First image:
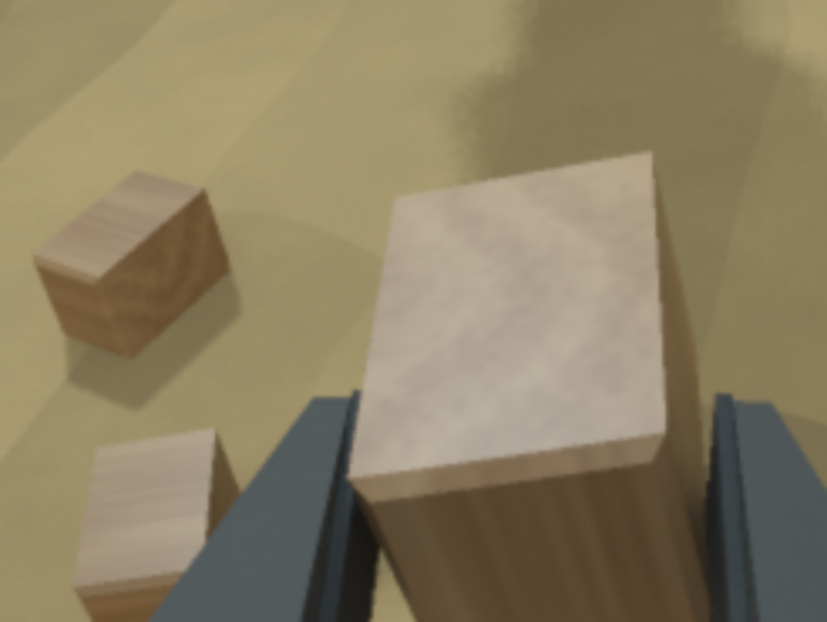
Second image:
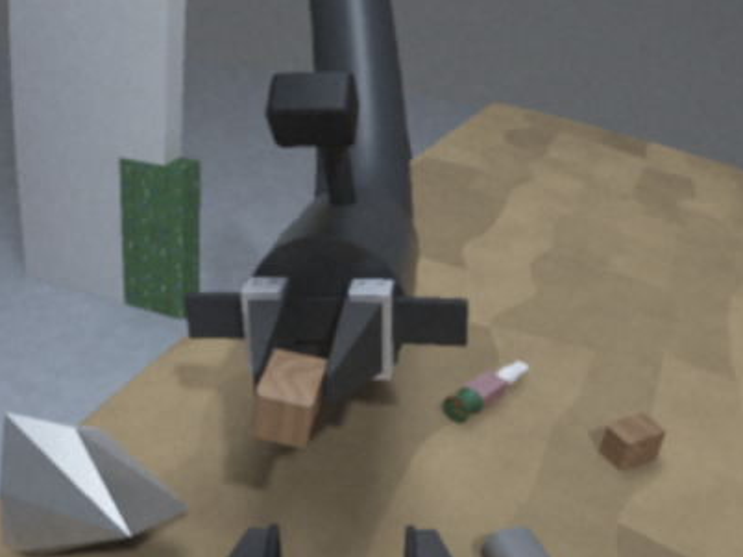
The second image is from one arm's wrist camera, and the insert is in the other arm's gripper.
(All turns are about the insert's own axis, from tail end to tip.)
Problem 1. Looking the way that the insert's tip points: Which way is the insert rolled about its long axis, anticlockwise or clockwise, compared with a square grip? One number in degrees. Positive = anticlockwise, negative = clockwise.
12
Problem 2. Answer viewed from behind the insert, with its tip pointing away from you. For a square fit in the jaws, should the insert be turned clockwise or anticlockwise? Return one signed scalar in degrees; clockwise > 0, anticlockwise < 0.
12
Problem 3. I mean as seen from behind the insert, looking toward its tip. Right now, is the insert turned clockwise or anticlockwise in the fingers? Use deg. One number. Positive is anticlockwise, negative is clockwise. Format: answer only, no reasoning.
12
